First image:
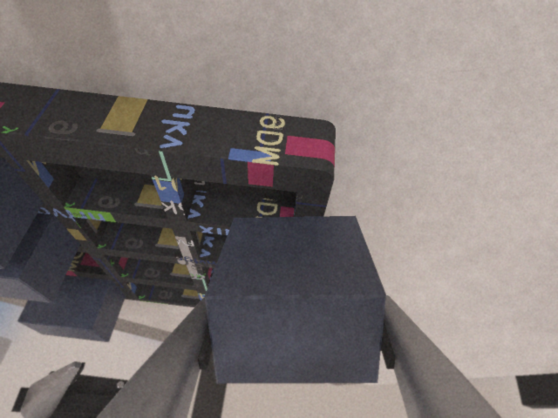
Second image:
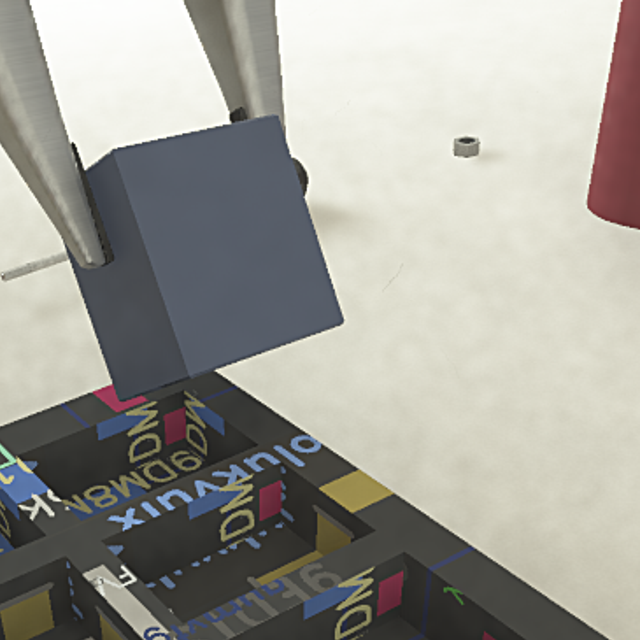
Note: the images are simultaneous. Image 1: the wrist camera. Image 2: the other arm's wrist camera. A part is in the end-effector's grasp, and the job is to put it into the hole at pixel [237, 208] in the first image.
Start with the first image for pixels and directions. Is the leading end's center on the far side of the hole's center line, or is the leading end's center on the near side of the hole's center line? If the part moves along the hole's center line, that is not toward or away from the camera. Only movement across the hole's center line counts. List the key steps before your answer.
The first image: leading end at [295, 251], hole at [237, 208]
The second image: leading end at [231, 364], hole at [136, 450]
Let g be the gap along the axis, d the offset away from the first image's camera, and s the offset to the right in the first image
s ≈ 25.3 mm
In the first image it looks 11.8 mm out along the axis: 0.84 g + 0.53 d - 0.05 s = 11.8
In the second image it looks 17.5 mm out along the axis: 0.83 g - 0.5 d + 0.23 s = 17.5
Solving: g = 14.8 mm, d = 1.2 mm
Answer: far side
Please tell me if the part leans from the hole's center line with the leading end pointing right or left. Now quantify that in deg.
0 deg
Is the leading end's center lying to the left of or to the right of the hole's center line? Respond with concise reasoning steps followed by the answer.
Leading end at [295, 251], hole at [237, 208]
Gap along the axis ≈ 14.8 mm
Pushed straight in, it lands at [298, 219]
Its miss has a component of 61.8 px right
Scale that way ≈ 2.44 px/mm
Offset = 61.8 / 2.44 = 25.3 mm
Answer: right
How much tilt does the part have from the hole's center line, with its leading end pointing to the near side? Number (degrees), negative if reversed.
-33
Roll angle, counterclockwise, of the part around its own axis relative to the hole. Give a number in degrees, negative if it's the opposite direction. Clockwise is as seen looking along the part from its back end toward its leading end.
+7
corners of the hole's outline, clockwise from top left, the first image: [172, 177], [297, 192], [291, 233], [186, 221]
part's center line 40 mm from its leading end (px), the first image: [295, 320]
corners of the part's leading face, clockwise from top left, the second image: [123, 402], [265, 351], [341, 325], [190, 378]
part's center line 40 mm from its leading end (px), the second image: [174, 194]
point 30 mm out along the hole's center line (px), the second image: [125, 334]
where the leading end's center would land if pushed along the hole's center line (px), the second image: [233, 418]
